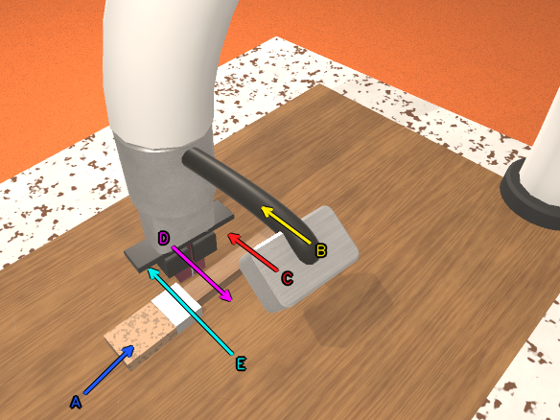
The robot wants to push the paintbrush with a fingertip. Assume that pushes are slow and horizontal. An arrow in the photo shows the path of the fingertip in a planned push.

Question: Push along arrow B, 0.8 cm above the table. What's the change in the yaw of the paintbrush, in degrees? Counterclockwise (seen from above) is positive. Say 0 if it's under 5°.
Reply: 21
